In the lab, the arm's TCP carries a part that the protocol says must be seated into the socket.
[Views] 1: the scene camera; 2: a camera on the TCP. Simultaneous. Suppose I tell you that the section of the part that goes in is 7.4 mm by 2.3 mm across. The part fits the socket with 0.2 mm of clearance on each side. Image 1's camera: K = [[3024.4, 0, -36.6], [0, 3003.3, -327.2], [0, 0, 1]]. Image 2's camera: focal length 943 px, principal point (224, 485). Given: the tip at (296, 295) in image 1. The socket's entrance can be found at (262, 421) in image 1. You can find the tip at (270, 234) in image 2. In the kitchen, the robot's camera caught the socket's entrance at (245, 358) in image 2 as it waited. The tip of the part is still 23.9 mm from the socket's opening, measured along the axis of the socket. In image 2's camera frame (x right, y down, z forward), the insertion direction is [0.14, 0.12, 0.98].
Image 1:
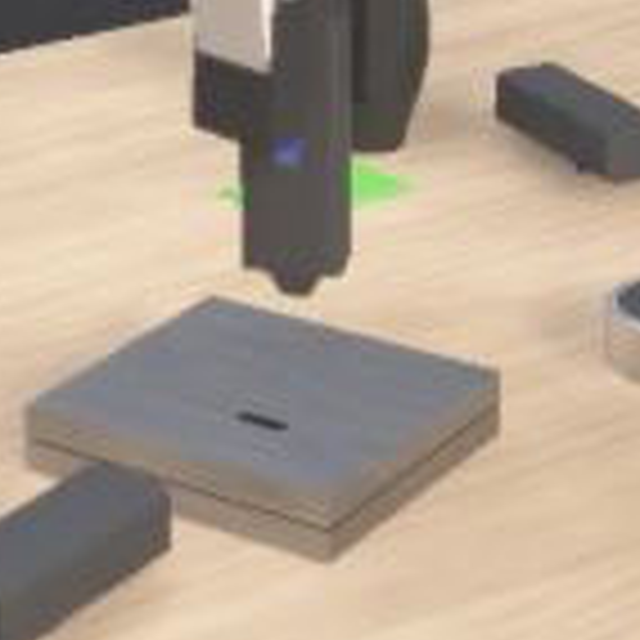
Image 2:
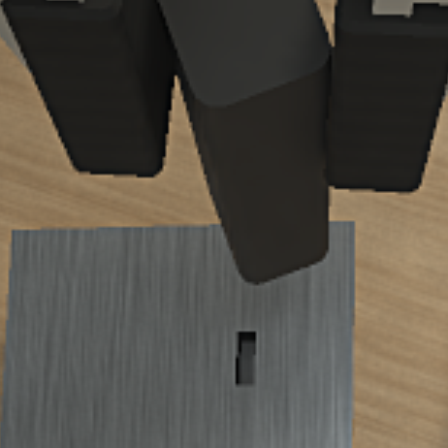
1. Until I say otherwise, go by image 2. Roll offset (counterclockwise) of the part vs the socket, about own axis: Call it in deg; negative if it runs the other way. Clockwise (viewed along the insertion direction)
21
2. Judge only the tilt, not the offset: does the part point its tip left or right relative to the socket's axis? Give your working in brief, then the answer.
Tip at (270, 234)
30 mm back along its center line: (251, 102)
If it were straight, that would be at (241, 105)
The difference has a component of 10.7 px right
At about 11.44 px/mm, that's 10.7 / 11.44 = 0.9 mm
Its top leans asin(0.9 / 30) = 2° that way, so its tip points left
Answer: left
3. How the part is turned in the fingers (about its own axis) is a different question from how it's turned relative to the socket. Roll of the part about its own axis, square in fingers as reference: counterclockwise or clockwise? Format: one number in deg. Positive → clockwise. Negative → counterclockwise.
-25
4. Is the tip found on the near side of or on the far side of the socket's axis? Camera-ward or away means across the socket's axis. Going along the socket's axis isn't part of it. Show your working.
Image 2: tip at (270, 234), socket at (245, 358)
Image 1: tip at (296, 295), socket at (262, 421)
Let g be the gap along the axis, d the offset away from image 2's camera, and s the offset to the right in image 2
s ≈ 8.1 mm
In image 2 it looks 12.2 mm out along the axis: 0.27 g + 0.96 d - 0.1 s = 12.2
In image 1 it looks 17.8 mm out along the axis: 0.91 g - 0.09 d - 0.41 s = 17.8
Solving: g = 23.9 mm, d = 6.8 mm
Answer: far side
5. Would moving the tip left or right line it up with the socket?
left
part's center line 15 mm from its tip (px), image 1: (295, 197)
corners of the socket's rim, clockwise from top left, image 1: (234, 418), (244, 411), (290, 425), (280, 431)
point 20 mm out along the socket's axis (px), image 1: (262, 294)
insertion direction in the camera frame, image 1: [0.02, 0.98, 0.19]
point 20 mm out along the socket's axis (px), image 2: (227, 317)
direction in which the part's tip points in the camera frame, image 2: [0.10, 0.13, 0.99]
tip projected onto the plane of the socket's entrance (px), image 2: (284, 297)
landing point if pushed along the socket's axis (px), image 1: (295, 450)
